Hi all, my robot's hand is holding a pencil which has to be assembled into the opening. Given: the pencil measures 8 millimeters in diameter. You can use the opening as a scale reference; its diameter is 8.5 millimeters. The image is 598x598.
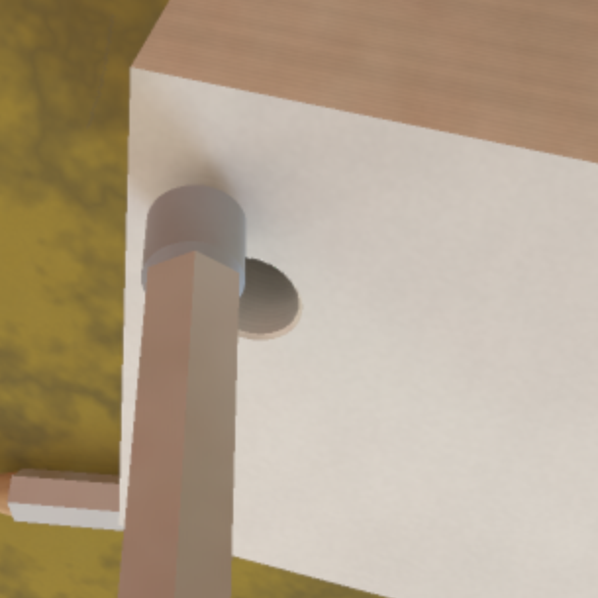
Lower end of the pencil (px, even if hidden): (196, 215)
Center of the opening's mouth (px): (249, 299)
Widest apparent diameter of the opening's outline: 100 px
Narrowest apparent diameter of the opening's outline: 73 px
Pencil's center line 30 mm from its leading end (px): (179, 512)
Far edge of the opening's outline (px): (234, 331)
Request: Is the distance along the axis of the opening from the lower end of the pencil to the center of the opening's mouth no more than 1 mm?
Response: Yes
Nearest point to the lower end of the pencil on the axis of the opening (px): (246, 305)
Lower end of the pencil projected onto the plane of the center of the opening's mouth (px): (199, 209)
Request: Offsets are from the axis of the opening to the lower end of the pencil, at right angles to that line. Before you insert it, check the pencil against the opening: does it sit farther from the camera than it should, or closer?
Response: Closer
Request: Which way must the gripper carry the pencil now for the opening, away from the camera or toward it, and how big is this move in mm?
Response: Away from the camera, 7.1 mm.
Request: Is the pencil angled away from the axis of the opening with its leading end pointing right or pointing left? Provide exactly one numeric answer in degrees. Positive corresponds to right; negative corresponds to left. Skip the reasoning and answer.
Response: -14.0
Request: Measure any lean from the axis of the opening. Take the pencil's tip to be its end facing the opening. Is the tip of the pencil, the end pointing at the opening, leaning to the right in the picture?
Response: No
